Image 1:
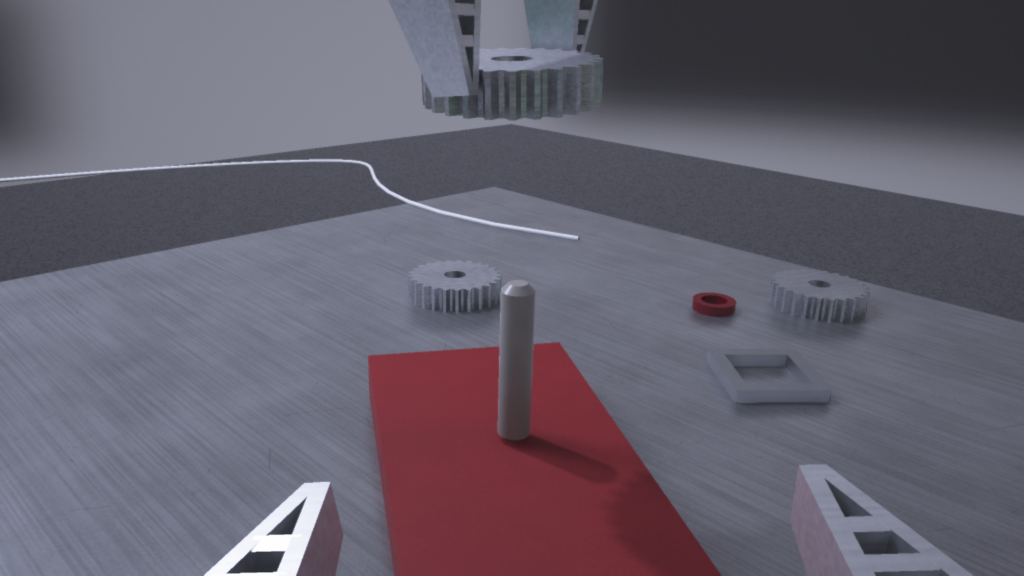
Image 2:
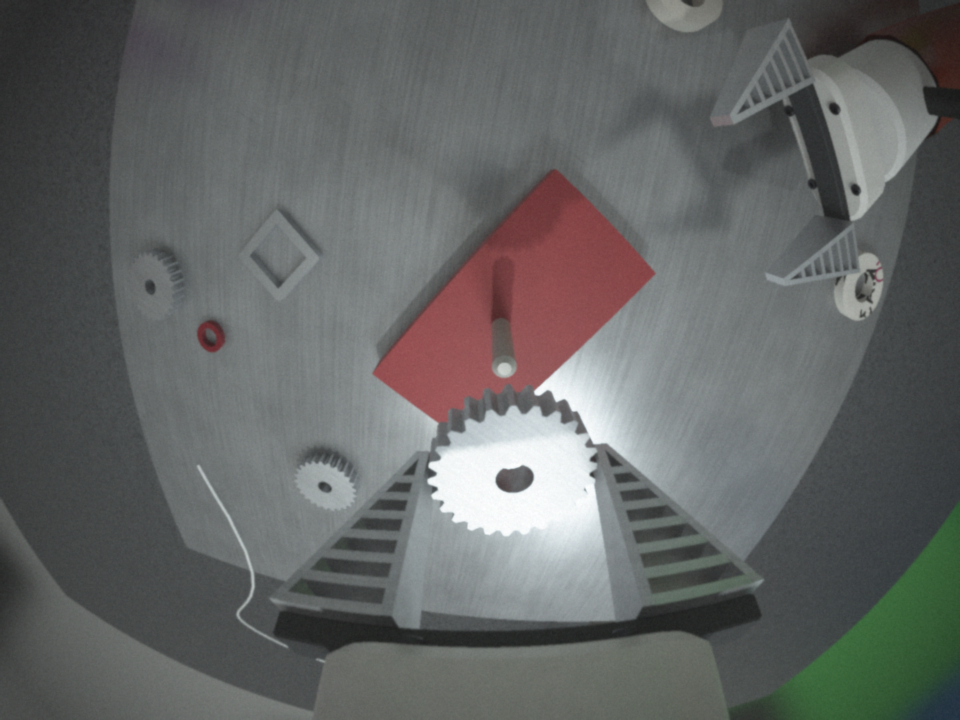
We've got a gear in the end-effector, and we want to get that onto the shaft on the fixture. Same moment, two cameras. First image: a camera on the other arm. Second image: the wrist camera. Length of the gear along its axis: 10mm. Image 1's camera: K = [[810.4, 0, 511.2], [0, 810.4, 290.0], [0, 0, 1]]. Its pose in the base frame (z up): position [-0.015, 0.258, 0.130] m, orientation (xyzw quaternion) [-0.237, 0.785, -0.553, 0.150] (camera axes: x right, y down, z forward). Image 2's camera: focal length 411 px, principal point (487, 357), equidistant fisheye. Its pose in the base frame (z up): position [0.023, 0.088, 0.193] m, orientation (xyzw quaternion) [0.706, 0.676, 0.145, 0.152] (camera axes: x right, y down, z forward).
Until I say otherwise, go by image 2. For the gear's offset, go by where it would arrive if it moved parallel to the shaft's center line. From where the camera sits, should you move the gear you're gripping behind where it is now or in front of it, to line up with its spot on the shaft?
In front

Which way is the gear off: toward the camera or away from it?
Away from the camera, 3.3 mm.

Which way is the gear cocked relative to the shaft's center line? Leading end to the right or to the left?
left

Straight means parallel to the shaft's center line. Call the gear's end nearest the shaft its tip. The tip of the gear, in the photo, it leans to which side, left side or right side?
left
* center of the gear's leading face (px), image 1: (512, 102)
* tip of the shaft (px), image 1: (518, 283)
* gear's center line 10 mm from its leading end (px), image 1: (511, 59)
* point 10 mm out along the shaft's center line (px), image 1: (519, 245)
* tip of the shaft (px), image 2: (504, 369)
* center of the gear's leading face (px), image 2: (510, 454)
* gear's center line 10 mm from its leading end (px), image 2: (514, 478)
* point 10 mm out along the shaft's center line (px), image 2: (505, 382)
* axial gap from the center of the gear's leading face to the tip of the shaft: 44.9 mm
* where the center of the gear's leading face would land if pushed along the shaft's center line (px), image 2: (504, 377)
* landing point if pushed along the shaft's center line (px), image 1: (507, 280)

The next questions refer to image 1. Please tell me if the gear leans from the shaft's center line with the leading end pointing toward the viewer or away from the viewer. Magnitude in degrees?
away, 3°

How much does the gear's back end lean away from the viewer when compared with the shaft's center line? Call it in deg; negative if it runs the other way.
-3

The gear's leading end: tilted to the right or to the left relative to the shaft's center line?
right

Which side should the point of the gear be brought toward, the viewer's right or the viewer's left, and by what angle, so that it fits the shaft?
The viewer's left, 2°
